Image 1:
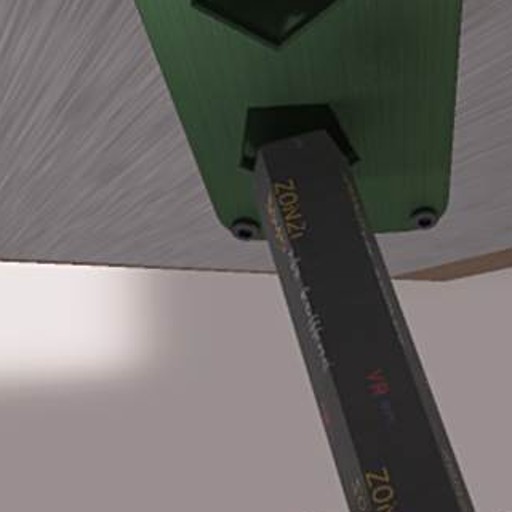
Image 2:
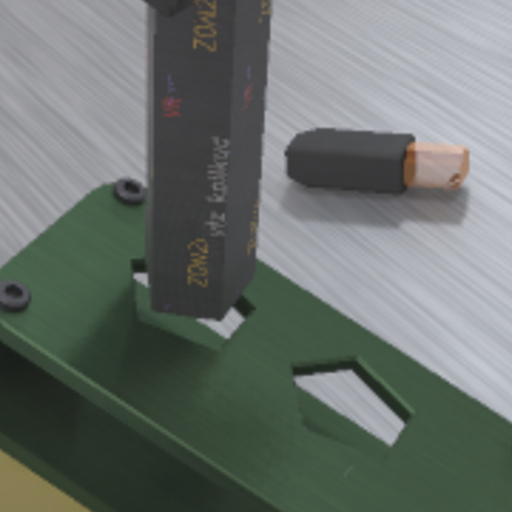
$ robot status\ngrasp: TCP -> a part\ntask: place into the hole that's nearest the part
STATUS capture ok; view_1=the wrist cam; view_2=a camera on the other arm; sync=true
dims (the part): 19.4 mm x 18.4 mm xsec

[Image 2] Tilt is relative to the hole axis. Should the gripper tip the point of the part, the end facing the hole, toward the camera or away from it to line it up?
Toward the camera
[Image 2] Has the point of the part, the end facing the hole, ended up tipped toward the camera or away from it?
Away from it
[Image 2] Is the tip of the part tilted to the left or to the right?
The tip is tilted to the right.
